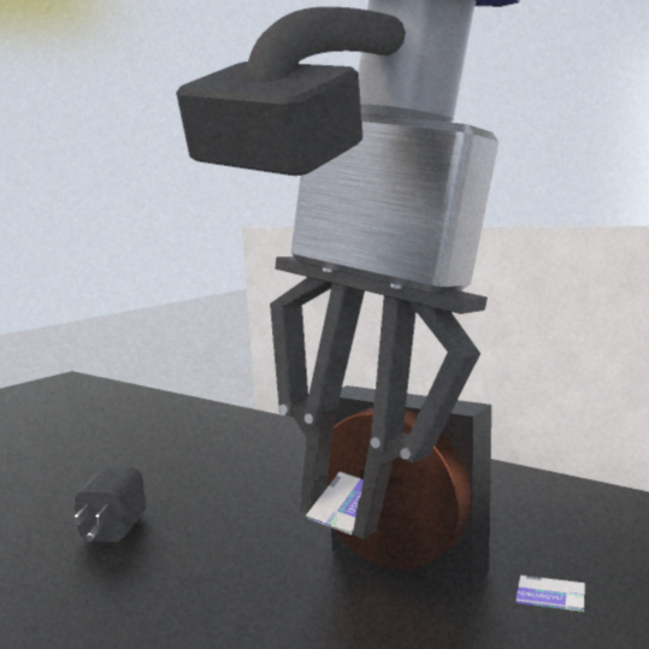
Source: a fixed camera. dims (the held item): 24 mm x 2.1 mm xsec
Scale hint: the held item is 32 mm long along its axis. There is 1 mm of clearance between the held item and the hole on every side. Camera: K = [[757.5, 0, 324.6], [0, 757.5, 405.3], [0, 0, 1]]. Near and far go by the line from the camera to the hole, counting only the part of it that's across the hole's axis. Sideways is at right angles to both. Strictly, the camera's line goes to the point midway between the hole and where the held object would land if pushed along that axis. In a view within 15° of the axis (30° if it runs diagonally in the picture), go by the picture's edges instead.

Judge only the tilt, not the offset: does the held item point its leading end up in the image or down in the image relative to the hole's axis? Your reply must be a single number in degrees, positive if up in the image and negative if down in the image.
17
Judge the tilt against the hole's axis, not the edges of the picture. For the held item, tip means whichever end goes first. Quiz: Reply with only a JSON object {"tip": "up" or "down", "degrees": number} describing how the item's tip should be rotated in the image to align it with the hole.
{"tip": "down", "degrees": 17}
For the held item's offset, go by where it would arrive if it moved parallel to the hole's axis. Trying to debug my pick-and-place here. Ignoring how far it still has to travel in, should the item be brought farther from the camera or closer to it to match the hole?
Farther
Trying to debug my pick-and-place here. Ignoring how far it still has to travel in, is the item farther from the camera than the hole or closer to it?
Closer
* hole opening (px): (381, 477)
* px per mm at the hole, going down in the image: 2.0
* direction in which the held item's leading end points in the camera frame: [0.50, -0.58, 0.64]
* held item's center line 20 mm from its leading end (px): (341, 507)
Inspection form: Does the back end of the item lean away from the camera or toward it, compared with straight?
The back end leans 12° away from the camera.
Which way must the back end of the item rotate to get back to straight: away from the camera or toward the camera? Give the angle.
Toward the camera, 12°
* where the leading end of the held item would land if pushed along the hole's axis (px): (381, 467)
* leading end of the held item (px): (361, 480)
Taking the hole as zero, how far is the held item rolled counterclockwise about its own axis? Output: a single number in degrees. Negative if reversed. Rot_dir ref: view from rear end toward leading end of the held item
-9
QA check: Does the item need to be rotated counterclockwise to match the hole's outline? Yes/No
Yes
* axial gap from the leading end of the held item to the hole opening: 19 mm
